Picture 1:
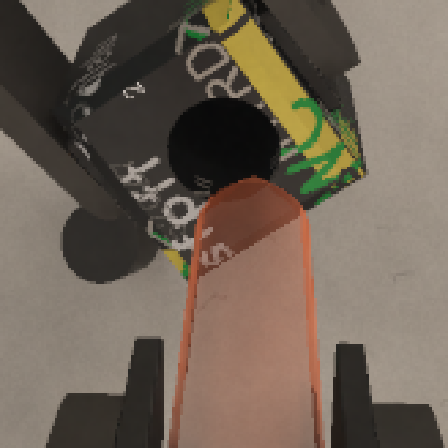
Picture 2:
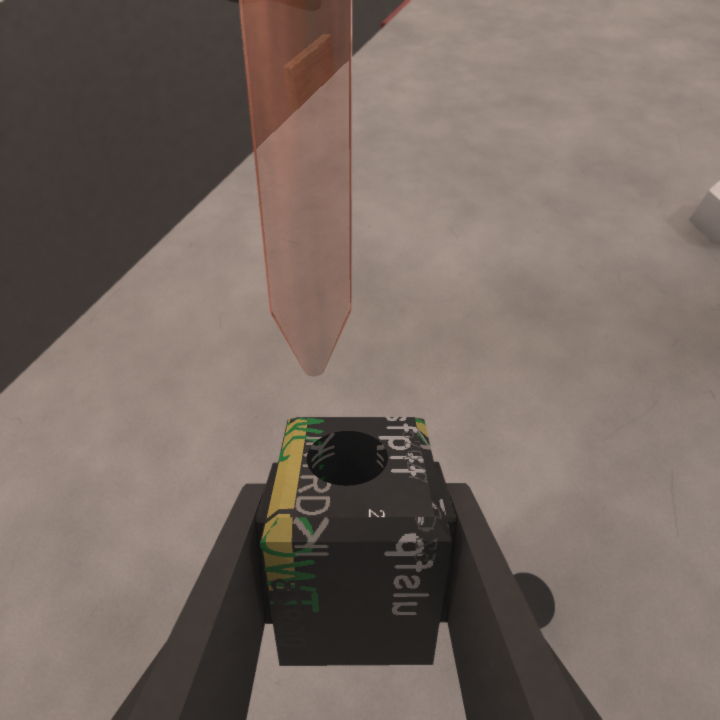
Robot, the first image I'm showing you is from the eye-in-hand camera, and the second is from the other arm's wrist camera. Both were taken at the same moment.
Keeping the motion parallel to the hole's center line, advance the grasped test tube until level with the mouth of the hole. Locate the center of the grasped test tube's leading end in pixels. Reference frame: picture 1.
(255, 127)

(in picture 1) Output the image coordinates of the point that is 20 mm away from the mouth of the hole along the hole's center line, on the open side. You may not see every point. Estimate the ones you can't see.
(217, 235)

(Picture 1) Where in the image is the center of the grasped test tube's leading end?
(254, 188)

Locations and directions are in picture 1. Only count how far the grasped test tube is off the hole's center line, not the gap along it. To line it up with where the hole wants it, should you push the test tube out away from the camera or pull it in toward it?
Push out

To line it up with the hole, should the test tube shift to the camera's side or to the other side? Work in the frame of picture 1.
the other side

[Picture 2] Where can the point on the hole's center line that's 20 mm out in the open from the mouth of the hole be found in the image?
(345, 340)

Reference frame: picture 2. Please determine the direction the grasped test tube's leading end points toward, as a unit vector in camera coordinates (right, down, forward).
[-0.01, 0.87, 0.48]

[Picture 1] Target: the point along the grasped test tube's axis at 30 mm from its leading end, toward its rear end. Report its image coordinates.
(248, 364)

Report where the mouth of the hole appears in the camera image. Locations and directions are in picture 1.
(224, 150)

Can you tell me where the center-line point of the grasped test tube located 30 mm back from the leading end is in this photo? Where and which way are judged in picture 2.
(302, 123)

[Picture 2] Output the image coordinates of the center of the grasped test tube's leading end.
(314, 371)

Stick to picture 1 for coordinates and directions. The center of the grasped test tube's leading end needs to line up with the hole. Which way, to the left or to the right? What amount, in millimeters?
left, 3.3 mm

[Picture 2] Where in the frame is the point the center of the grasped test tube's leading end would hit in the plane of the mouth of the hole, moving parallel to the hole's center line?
(318, 457)

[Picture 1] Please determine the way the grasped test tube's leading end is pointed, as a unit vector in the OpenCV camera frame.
[0.02, -0.33, 0.94]

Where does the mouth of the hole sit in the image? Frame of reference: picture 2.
(347, 456)
